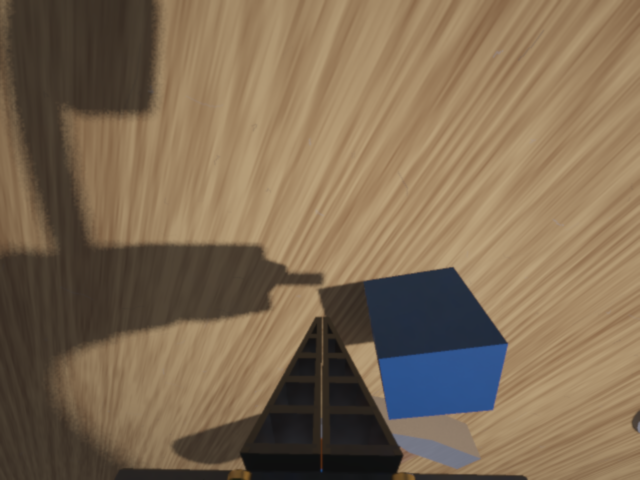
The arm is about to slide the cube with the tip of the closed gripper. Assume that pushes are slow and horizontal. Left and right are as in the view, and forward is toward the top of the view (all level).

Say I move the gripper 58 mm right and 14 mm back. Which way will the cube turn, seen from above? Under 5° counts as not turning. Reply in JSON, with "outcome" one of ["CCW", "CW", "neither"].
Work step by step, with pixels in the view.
The push goes from (322, 321) to (450, 345).
In the view, it goes mostly right.
The center of mass is at (422, 339). Projected to the push's height, it's at (433, 367).
The push's line passes above the center of mass.
Pushing right, above the center of mass, turns it clockwise.
Answer: {"outcome": "CW"}
